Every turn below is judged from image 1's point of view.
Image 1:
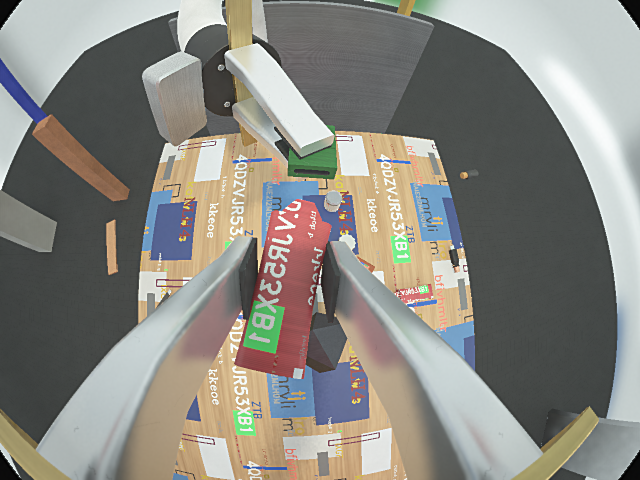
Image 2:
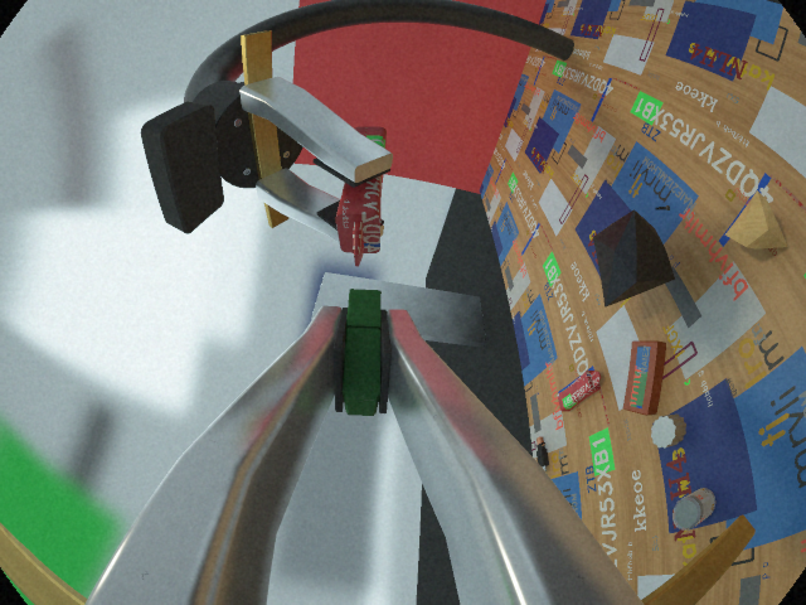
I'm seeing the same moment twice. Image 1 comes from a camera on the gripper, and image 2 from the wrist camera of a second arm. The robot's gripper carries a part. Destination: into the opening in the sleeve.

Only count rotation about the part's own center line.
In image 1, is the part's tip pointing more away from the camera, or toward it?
Away
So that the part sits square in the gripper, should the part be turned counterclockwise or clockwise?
Counterclockwise
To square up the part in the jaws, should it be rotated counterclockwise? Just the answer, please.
Yes
